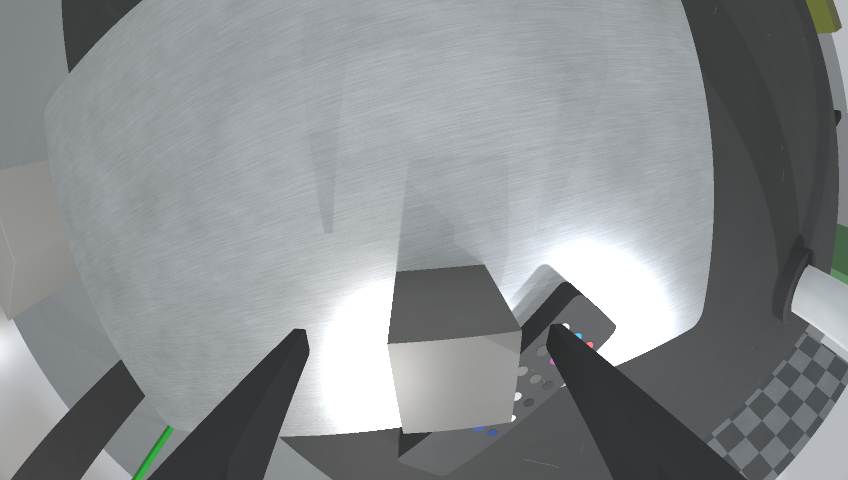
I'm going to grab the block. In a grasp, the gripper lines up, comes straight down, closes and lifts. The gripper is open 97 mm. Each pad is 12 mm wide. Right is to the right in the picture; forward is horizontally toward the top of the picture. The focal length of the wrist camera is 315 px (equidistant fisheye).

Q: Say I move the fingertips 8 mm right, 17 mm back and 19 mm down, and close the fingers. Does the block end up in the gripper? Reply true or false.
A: true

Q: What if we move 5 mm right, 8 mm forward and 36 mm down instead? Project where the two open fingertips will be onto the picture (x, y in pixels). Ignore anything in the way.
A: (335, 285) and (532, 282)

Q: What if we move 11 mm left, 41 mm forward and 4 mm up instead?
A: (259, 243) and (542, 241)

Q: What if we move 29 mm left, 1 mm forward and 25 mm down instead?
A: (267, 305) and (470, 307)
